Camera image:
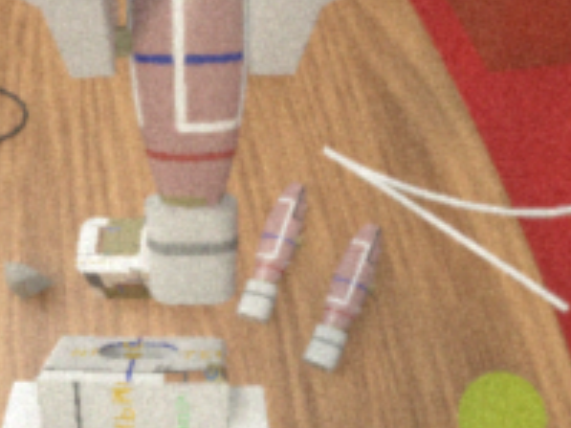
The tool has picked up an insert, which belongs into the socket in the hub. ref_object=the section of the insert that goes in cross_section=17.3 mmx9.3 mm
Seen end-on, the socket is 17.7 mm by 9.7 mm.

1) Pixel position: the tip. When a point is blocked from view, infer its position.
[193, 292]
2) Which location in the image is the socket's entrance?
[137, 350]
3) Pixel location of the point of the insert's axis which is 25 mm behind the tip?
[191, 175]
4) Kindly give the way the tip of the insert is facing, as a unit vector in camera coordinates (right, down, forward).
[0.02, 0.86, 0.52]
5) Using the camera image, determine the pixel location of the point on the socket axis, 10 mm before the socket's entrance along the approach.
[136, 307]
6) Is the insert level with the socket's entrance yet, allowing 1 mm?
no
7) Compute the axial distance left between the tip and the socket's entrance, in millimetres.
15.9
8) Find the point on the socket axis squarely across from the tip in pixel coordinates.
[135, 281]
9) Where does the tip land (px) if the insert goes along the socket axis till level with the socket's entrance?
[193, 365]
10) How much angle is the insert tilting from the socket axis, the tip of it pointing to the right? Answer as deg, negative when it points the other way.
+1.2
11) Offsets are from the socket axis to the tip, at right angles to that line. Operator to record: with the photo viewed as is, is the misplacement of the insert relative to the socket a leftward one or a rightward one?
Rightward
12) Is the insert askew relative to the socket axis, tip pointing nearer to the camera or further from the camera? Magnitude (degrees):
14.7° further
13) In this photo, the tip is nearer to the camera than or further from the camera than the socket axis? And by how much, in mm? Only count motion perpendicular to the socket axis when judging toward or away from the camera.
8.9 mm nearer
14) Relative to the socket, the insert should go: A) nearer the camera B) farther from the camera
B
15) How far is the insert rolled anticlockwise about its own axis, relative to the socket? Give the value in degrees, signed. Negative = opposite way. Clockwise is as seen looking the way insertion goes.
+1.2
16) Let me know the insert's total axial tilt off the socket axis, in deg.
14.7
